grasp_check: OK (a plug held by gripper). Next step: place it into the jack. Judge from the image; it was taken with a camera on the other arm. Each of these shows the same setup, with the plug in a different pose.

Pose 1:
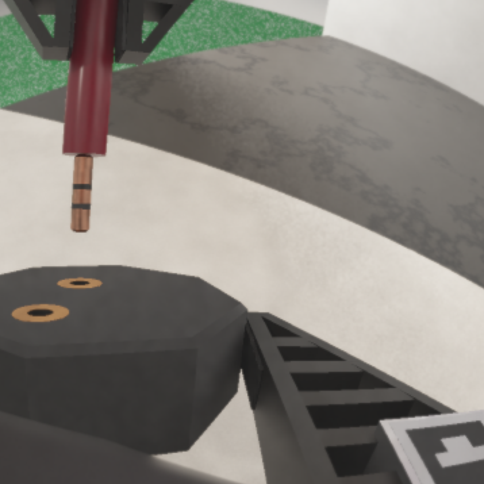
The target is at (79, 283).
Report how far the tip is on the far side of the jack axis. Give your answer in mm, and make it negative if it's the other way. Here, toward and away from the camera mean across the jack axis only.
0.0
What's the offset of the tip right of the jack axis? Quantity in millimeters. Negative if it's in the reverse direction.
0.0
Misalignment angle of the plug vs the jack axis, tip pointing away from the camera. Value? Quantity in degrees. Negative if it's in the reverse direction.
-1
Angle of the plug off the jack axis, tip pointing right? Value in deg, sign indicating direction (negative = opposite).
-2
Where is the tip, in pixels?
(79, 231)
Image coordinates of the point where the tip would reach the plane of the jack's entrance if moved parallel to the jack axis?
(79, 283)

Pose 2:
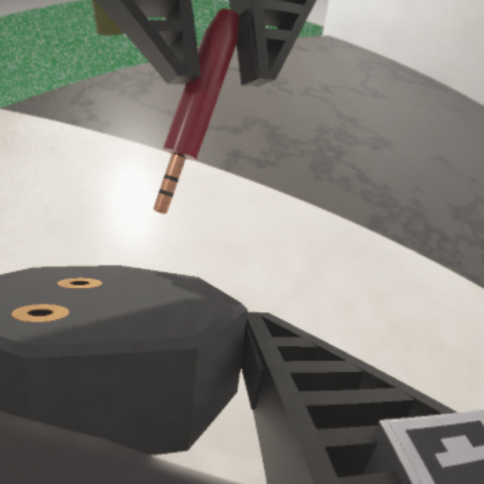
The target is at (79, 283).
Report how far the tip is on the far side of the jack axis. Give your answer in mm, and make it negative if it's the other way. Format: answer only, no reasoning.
17.4
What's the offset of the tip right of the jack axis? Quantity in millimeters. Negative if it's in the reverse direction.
15.8
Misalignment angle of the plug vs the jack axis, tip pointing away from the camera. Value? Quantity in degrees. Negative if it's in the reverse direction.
-2
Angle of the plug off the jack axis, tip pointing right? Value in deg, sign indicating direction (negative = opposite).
-17
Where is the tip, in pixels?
(159, 213)
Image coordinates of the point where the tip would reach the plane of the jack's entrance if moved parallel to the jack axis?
(157, 267)

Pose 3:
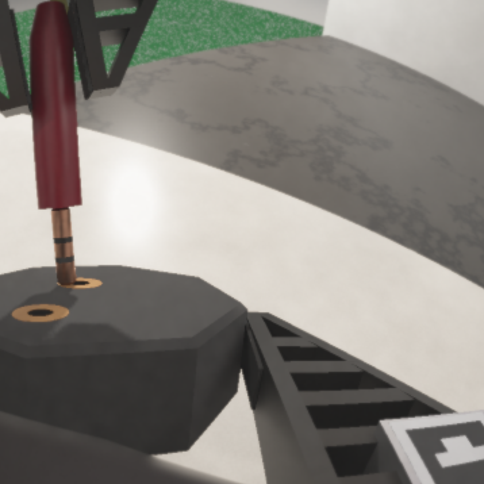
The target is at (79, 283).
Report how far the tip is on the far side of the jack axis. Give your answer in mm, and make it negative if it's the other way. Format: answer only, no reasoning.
-1.5
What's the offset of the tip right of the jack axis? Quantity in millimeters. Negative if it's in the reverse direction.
-2.3
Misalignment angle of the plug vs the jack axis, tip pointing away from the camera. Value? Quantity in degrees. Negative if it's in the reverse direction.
0
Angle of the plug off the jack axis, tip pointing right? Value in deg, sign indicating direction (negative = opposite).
5
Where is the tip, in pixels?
(67, 283)
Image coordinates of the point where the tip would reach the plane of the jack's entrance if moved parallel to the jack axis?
(67, 285)

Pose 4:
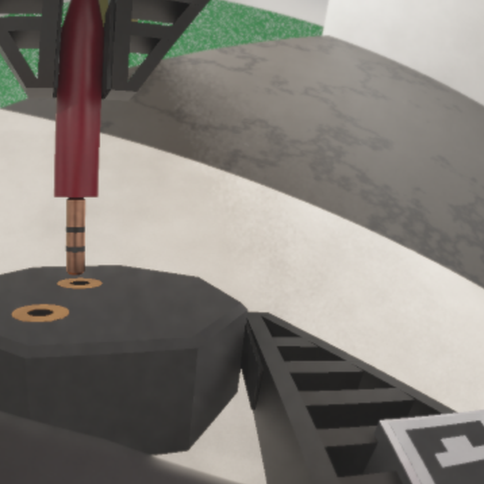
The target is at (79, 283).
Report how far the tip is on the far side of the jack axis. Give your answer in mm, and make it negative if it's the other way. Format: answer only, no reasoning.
-0.8
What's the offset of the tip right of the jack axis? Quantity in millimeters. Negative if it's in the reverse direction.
-0.8
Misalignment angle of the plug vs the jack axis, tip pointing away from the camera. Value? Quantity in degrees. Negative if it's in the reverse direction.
0
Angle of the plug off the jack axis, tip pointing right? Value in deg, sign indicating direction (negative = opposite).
0
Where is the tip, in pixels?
(75, 273)
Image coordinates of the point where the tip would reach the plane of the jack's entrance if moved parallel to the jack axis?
(75, 284)

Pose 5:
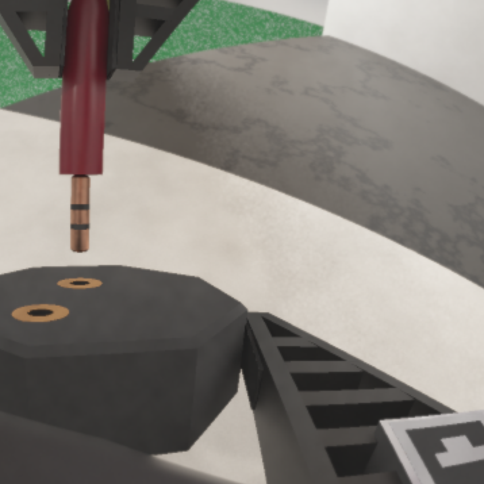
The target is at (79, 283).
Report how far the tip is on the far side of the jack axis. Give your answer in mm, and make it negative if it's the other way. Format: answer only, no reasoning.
0.0
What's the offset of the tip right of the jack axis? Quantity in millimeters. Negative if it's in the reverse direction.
0.0
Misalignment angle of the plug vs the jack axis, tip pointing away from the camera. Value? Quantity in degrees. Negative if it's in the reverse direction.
0
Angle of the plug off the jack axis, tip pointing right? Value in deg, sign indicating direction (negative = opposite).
0
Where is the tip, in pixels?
(79, 251)
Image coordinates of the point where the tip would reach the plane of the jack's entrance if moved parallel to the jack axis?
(79, 283)

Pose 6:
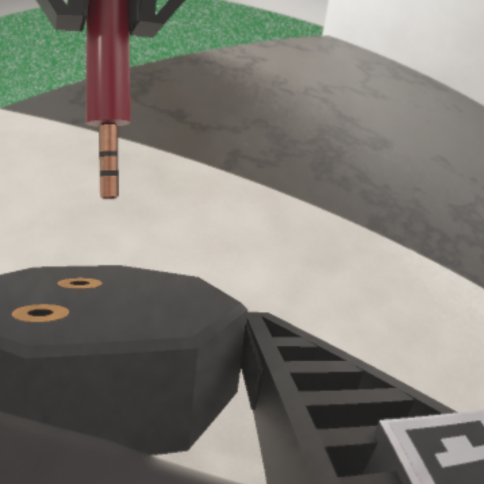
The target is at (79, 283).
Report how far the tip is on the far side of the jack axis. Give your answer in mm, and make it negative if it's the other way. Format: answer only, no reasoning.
0.4
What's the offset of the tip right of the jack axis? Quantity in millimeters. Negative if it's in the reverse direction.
5.3
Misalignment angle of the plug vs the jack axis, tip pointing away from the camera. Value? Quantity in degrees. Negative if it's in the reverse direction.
-1
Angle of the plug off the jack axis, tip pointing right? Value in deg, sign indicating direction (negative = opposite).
3
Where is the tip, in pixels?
(109, 199)
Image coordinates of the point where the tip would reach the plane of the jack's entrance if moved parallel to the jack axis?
(107, 282)
